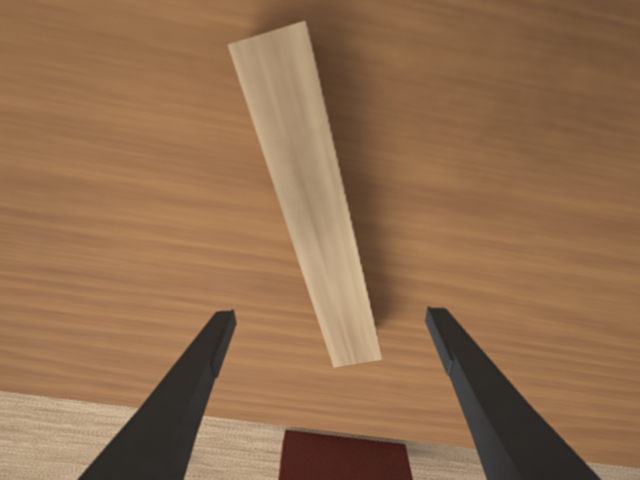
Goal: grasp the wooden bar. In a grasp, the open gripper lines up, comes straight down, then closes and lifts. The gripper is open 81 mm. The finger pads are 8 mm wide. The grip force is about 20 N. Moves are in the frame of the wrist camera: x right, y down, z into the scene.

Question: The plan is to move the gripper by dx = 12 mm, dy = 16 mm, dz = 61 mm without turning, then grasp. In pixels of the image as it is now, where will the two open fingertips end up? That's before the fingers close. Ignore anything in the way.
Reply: [280, 318] and [411, 316]

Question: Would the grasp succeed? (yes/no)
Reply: yes

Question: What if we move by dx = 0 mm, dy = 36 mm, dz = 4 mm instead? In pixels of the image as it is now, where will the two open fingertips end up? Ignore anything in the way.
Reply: [237, 396] and [423, 395]

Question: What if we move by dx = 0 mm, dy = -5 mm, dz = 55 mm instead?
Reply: [259, 285] and [395, 283]
